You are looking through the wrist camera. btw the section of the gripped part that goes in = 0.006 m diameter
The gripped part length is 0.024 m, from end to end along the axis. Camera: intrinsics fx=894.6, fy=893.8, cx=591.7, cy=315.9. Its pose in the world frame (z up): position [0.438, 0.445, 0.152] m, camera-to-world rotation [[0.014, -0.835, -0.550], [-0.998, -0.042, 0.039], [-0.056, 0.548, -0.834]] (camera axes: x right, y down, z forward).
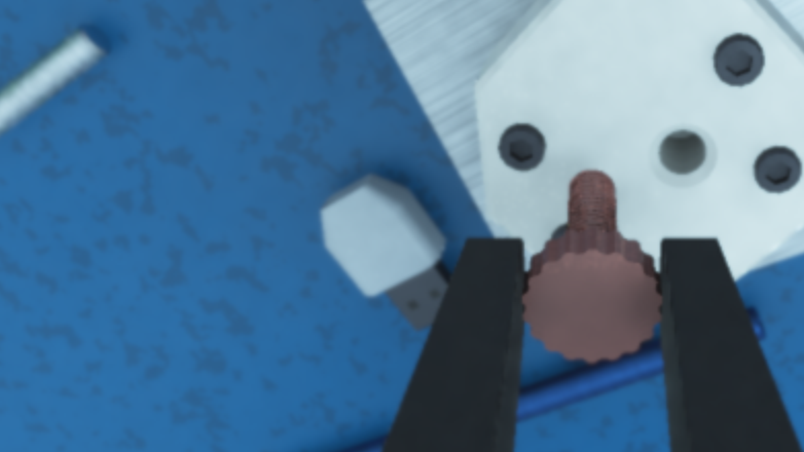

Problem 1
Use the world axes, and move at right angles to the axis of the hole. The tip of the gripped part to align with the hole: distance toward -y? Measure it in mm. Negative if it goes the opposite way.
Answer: 11.2
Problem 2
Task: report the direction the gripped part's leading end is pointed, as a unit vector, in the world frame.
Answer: [0.08, 0.06, -1.00]
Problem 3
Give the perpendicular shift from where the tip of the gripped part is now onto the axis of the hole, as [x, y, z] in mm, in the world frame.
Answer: [1.2, -11.2, 0.0]
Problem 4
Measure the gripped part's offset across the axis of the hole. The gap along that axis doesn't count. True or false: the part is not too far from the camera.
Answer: False
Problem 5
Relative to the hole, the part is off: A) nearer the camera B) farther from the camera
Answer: B
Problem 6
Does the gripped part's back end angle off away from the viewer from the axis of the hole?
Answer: yes
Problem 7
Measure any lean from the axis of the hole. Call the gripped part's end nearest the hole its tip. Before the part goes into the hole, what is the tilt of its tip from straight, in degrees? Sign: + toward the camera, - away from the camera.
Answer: +4.7°
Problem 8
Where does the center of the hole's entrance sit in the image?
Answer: (682, 156)
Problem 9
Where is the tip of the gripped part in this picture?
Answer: (592, 189)
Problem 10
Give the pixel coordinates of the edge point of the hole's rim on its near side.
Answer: (684, 133)
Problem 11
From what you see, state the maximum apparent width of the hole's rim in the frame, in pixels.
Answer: 49 px
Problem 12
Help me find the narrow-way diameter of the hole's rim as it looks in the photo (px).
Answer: 45 px
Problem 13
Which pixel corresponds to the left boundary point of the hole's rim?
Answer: (658, 155)
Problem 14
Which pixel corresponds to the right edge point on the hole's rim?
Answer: (707, 157)
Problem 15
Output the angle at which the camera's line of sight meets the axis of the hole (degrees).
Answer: 23.2°
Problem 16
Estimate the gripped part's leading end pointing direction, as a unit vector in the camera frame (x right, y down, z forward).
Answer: [0.00, -0.61, 0.79]
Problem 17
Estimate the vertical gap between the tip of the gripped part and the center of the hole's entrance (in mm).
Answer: 8.2 mm
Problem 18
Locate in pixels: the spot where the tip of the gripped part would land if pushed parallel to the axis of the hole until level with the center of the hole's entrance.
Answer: (595, 162)
